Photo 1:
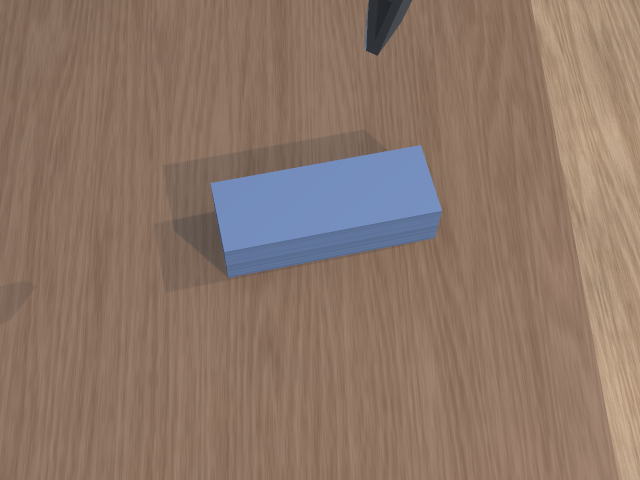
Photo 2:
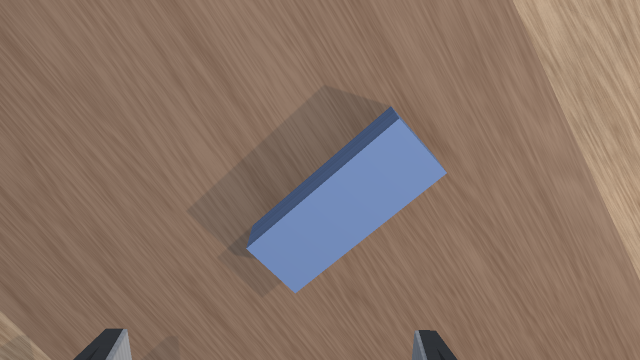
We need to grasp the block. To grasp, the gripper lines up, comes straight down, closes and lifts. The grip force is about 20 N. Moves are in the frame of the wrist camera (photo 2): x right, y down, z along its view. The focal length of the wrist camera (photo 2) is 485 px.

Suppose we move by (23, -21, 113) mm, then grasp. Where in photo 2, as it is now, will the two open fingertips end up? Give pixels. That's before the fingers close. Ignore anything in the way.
(271, 224) and (414, 225)

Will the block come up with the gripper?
No.

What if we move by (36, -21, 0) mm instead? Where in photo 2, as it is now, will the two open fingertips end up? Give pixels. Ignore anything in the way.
(280, 267) and (559, 268)
